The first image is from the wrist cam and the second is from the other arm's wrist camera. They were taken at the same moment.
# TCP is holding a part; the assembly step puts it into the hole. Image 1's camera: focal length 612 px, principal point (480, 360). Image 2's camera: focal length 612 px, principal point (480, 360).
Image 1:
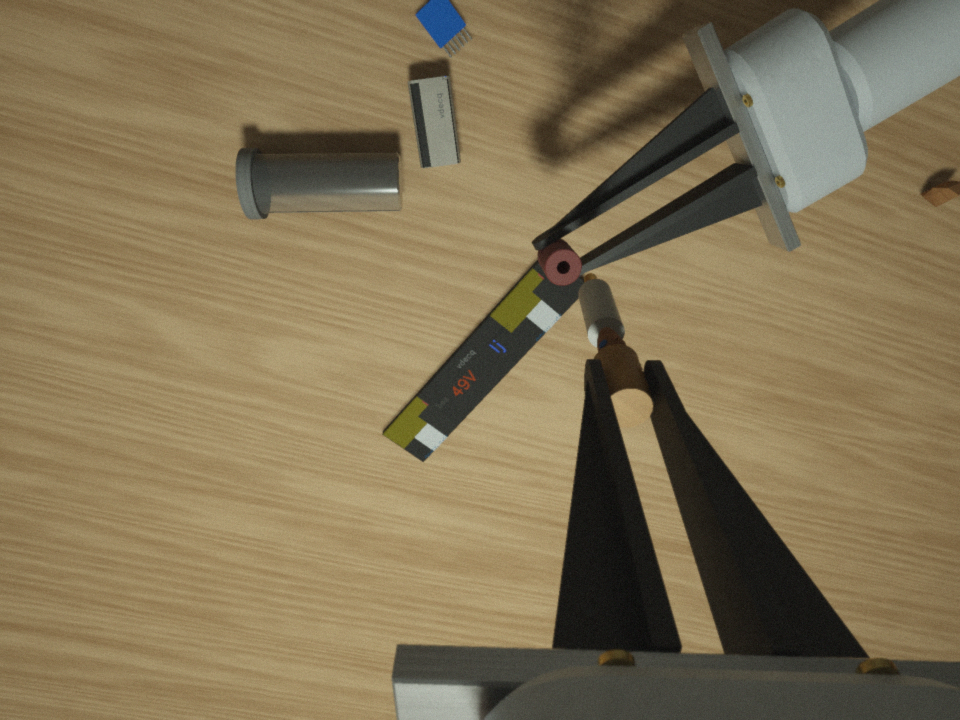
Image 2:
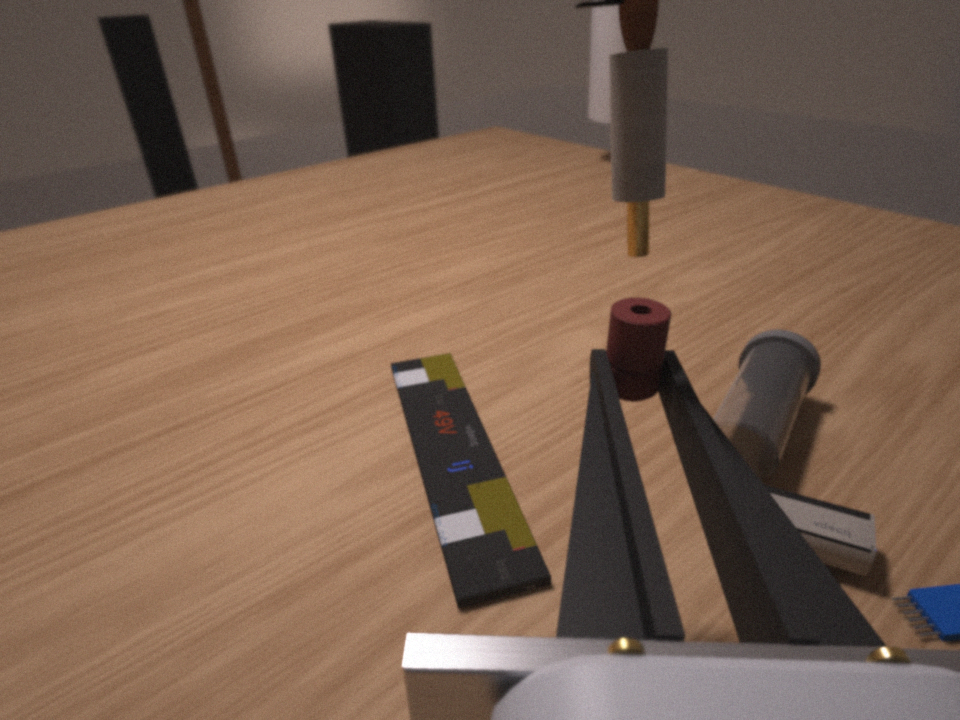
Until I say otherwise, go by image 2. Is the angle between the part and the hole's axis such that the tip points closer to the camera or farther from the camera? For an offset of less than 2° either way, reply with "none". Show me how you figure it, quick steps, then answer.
If it were straight, the part would be seen about 68° from end-on
It's seen about 76° from end-on
Its back end leans 76 - 68 = 8° farther from the camera, so its tip points closer to the camera
=> Closer
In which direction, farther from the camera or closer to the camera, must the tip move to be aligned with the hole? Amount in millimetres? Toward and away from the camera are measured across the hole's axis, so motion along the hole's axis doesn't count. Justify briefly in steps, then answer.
Image 2: tip at (638, 254), hole at (641, 309)
Image 1: tip at (590, 278), hole at (563, 267)
Let g be the gap along the axis, d the offset away from image 2's camera, and s the offset to the right in image 2
s ≈ -2.4 mm
In image 2 it looks 12.3 mm out along the axis: 0.9 g + 0.45 d = 12.3
In image 1 it looks 5.5 mm across the axis (right is positive): -0.95 d + 0.32 s = 5.5
Solving: g = 17.0 mm, d = -6.6 mm
=> Farther, 6.6 mm
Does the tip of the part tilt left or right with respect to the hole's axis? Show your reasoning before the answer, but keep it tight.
Tip at (638, 254)
30 mm back along its center line: (638, 112)
If it were straight, that would be at (656, 114)
The difference has a component of 18.9 px left
At about 5.04 px/mm, that's 18.9 / 5.04 = 3.7 mm
Its back end leans asin(3.7 / 30) = 7° that way, so its tip points right
=> Right
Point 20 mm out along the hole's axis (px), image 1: (572, 280)
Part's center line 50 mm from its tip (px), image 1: (610, 347)
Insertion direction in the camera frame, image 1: [-0.04, -0.38, 0.92]
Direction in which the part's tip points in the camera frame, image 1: [0.03, -0.52, 0.85]
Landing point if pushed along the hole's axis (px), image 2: (629, 320)
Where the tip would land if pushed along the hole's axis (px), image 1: (581, 267)
